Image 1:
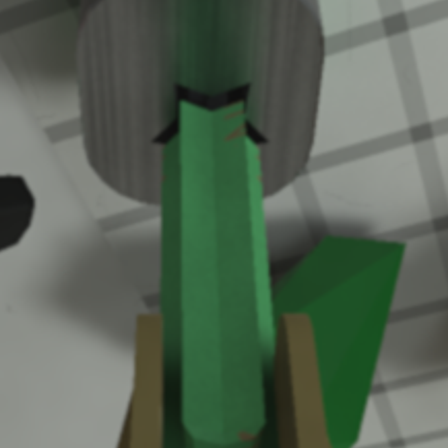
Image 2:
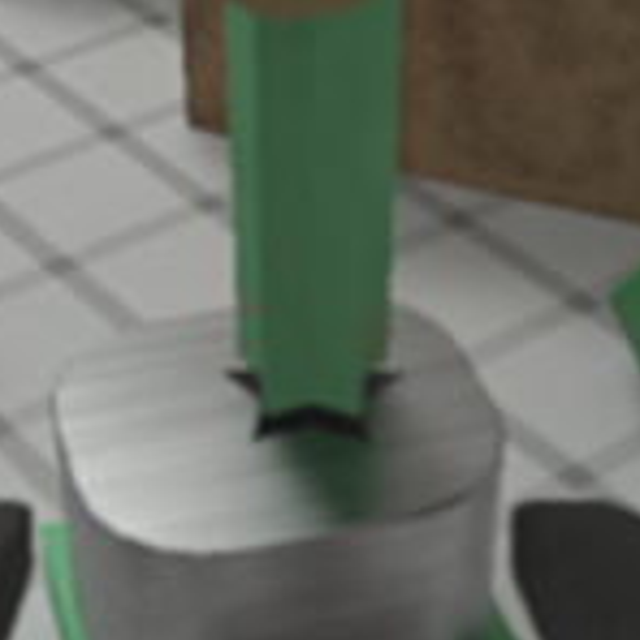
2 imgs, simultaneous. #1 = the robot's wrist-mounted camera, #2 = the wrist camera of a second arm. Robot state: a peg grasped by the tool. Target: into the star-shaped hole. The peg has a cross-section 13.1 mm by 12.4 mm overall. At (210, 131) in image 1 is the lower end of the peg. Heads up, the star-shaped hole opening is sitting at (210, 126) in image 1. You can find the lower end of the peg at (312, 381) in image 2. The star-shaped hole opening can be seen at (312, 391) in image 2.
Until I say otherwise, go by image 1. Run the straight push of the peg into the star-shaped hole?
Yes. It's lined up and straight, so guide it straight in.
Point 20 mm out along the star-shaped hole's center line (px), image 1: (214, 227)
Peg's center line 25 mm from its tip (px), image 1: (215, 263)
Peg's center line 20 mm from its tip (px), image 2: (312, 182)
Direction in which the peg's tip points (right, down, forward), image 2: [0.02, 0.76, 0.65]
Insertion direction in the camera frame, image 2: [0.02, 0.76, 0.65]
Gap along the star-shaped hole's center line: 1.2 mm
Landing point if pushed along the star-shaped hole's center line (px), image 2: (312, 391)
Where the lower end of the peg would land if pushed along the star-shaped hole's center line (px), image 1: (210, 126)
